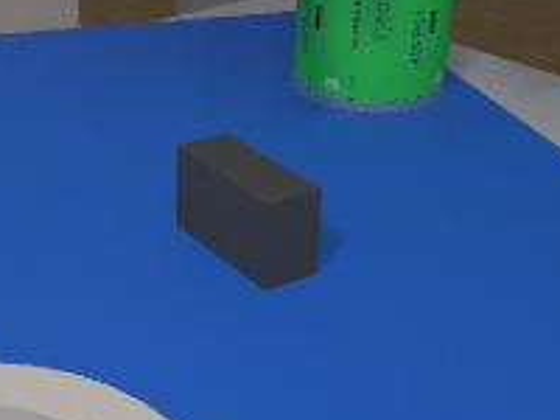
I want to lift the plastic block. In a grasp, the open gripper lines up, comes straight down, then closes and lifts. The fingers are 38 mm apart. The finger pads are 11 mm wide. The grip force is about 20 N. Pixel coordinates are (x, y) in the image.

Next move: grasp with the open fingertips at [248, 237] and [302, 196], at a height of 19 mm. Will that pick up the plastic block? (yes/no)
yes
